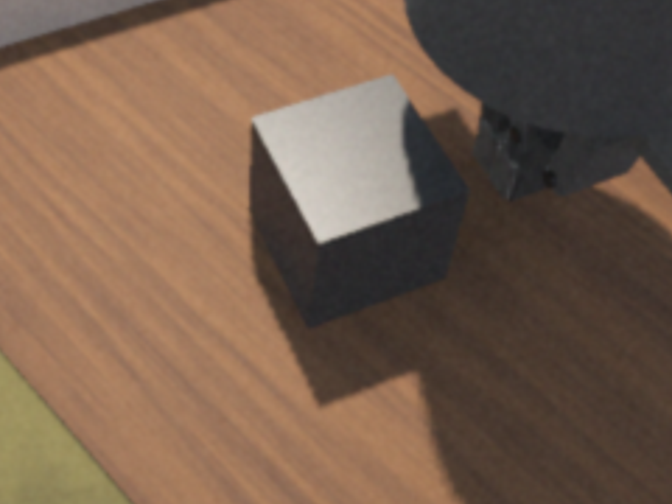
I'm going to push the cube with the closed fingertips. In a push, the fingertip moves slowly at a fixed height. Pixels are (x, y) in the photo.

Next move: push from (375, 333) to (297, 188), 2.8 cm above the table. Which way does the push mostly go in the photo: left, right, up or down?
up

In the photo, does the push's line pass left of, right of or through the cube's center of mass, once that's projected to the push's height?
Left of it

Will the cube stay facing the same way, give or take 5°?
No.
